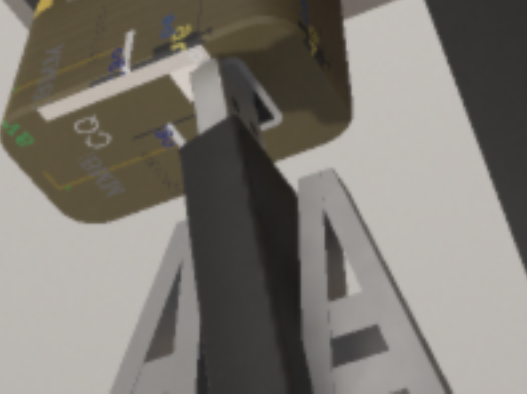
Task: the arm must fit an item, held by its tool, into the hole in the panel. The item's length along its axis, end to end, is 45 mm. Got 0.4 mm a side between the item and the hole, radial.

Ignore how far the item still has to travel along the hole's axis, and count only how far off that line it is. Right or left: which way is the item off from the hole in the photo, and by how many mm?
Left, 2.4 mm

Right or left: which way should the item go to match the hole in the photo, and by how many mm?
Right, 2.4 mm

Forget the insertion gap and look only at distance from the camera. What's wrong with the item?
Too close to the camera.

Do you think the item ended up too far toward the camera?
Yes

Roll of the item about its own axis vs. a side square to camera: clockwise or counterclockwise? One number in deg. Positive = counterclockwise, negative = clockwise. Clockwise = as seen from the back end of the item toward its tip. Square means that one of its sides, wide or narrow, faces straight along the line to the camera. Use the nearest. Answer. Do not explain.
+20

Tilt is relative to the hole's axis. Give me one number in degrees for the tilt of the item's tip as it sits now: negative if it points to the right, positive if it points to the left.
+12°

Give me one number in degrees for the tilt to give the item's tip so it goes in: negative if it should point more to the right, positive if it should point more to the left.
-12°

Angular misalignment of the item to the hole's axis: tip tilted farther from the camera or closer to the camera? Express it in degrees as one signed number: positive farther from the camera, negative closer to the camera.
+6

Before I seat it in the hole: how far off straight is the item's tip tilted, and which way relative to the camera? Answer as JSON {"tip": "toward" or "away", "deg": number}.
{"tip": "away", "deg": 6}
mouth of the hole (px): (239, 96)
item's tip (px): (223, 90)
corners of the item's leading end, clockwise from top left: (188, 72), (216, 54), (256, 108), (229, 125)
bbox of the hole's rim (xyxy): [202, 61, 276, 130]
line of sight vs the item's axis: 47°
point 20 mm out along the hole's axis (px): (236, 254)

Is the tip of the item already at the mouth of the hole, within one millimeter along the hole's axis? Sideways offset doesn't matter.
yes
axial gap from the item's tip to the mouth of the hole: 0.7 mm
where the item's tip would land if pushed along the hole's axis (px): (223, 86)
